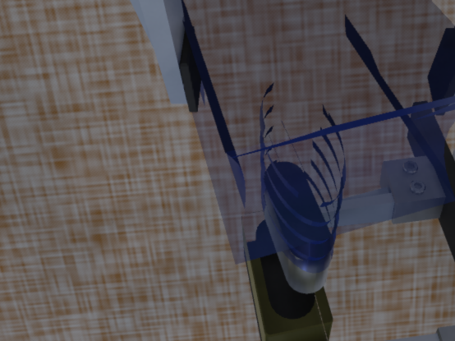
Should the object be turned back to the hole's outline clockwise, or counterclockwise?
clockwise
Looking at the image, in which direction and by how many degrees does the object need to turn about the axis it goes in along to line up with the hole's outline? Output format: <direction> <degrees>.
clockwise 6
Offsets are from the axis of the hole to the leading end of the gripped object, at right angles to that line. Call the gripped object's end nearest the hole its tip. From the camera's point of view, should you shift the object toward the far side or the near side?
The near side
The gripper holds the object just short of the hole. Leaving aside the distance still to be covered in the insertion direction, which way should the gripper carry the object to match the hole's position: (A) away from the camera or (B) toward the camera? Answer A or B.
B
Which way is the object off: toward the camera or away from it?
Away from the camera, 1.8 mm.
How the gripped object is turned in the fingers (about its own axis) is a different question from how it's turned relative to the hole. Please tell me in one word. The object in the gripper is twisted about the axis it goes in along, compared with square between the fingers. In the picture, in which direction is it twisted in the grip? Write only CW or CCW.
CCW
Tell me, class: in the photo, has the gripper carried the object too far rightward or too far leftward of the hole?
It has carried it too far rightward.
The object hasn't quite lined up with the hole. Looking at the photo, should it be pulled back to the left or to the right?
It should be pulled back to the left.
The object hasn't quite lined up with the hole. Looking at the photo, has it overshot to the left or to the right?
It has overshot to the right.
